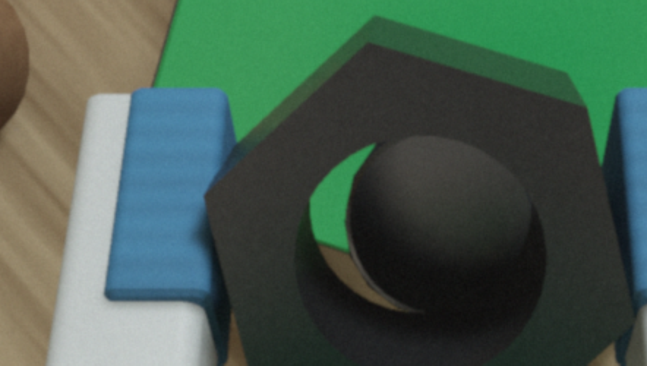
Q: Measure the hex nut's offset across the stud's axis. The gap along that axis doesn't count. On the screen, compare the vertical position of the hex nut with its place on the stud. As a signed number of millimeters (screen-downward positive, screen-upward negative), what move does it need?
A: +3.4 mm
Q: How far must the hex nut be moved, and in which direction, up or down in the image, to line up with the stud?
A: 3.4 mm down
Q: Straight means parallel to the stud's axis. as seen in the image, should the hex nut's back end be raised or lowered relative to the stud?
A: it should be raised.
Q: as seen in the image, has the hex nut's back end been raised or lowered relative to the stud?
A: it's been lowered.
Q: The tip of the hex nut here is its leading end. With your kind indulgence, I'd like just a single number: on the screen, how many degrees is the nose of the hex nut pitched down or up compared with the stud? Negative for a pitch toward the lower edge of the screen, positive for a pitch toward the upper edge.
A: +4°
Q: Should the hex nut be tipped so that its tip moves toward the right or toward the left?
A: Its tip should move toward the right.
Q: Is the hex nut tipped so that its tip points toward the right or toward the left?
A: Its tip points toward the left.
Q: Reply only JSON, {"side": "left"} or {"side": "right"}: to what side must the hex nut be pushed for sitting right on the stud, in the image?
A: {"side": "right"}
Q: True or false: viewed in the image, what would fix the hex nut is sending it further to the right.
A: True
